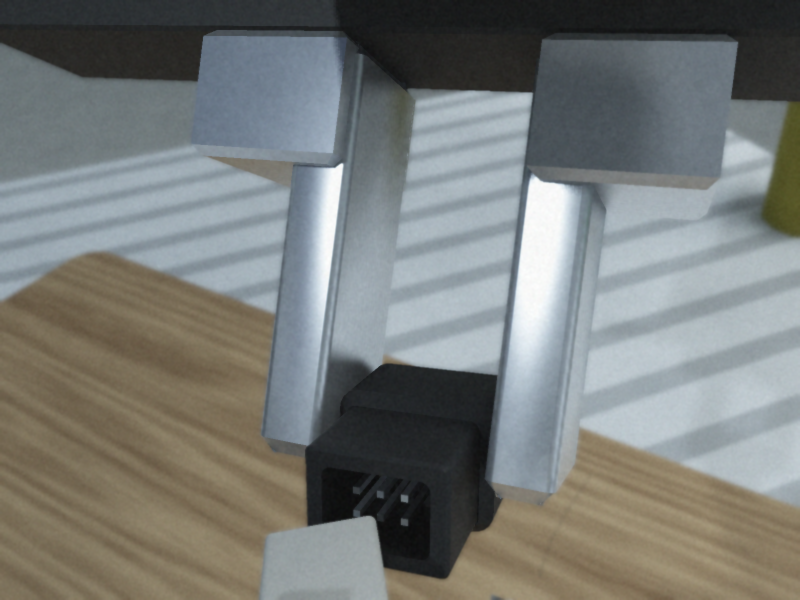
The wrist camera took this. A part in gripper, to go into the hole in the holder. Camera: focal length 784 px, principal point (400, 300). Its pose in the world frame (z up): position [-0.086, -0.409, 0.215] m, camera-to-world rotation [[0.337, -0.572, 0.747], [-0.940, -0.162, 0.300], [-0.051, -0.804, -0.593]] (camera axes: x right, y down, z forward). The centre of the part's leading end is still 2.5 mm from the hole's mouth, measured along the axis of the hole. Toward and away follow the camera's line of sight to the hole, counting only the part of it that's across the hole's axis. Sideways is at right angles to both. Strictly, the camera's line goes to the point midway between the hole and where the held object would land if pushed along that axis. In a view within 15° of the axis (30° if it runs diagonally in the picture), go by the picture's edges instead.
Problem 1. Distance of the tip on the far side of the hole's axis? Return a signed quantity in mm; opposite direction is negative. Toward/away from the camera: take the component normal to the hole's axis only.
5.7
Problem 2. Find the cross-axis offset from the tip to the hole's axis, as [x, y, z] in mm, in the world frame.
[1.7, -3.7, 4.1]
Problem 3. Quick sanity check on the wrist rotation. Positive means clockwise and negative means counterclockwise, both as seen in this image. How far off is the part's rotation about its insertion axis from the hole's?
-8°
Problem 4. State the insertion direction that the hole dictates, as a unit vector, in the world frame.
[0.92, 0.00, -0.39]
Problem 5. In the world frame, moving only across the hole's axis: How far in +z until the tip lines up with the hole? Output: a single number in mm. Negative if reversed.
4.1
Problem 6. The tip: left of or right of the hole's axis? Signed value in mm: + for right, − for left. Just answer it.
-1.1
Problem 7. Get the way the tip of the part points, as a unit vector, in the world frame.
[0.83, 0.43, -0.36]
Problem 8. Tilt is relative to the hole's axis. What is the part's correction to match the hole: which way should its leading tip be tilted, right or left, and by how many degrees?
Right, 21 degrees
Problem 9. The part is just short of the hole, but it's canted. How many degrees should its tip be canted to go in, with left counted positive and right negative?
-21°
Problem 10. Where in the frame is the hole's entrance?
(374, 513)
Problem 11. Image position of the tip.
(325, 557)
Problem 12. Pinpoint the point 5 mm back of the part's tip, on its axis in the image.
(326, 589)
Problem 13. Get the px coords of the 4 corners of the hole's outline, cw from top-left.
(320, 465), (430, 483), (429, 562), (322, 541)
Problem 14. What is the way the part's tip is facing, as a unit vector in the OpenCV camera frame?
[-0.11, -0.25, 0.96]
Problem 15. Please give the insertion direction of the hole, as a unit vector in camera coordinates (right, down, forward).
[0.33, -0.22, 0.92]
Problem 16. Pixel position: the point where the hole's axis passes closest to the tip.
(365, 526)
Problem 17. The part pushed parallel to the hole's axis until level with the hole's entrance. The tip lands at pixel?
(336, 544)
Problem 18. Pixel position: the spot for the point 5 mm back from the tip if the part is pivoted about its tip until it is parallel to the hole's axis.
(302, 586)
